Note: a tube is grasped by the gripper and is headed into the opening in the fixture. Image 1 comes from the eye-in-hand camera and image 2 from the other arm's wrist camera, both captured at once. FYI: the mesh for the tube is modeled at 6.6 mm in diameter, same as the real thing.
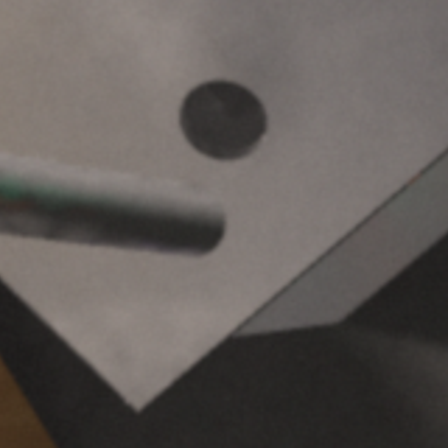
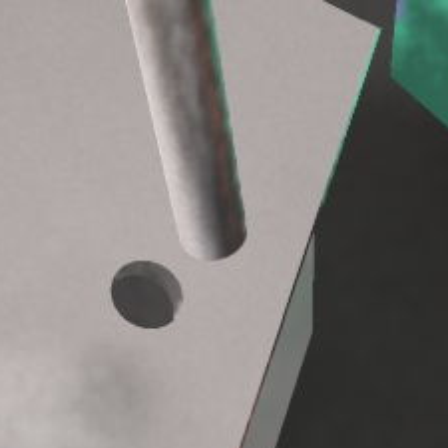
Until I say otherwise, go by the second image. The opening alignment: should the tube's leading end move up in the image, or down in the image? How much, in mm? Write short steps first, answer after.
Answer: Tip at (213, 231), opening at (147, 294)
Gap along the axis ≈ 23.3 mm
Pushed straight in, it lands at (153, 323)
Its miss has a component of 28.3 px down in the image
Scale that way ≈ 8.4 px/mm
Offset = 28.3 / 8.4 = 3.4 mm
Answer: up, 3.4 mm

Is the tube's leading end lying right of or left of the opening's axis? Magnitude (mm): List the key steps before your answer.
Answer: Tip at (213, 231), opening at (147, 294)
Gap along the axis ≈ 23.3 mm
Pushed straight in, it lands at (153, 323)
Its miss has a component of 7.9 px right
Scale that way ≈ 9.0 px/mm
Offset = 7.9 / 9.0 = 0.9 mm
Answer: right, 0.9 mm

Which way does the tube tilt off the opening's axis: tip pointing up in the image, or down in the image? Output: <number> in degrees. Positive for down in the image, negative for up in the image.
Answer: 8

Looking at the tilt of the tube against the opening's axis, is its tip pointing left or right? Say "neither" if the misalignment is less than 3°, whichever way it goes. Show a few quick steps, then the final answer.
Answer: Tip at (213, 231)
20 mm back along its center line: (186, 92)
If it were straight, that would be at (279, 128)
The difference has a component of 89.0 px left
At about 11.66 px/mm, that's 89.0 / 11.66 = 7.6 mm
Its tail end leans asin(7.6 / 20) = 22° that way, so its tip points right
Answer: right

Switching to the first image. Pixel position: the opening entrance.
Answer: (223, 120)

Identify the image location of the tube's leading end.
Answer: (189, 221)

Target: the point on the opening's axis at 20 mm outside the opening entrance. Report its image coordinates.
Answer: (201, 175)

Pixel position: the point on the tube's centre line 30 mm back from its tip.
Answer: (46, 200)

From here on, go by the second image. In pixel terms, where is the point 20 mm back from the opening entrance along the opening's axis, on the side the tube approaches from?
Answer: (195, 213)

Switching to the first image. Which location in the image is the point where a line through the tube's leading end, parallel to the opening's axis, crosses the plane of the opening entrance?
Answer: (215, 153)

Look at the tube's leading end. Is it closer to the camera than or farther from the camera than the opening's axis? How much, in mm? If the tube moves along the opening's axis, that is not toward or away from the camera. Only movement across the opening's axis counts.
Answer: farther, 3.5 mm

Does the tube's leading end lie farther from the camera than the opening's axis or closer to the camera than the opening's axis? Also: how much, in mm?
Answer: farther, 3.5 mm
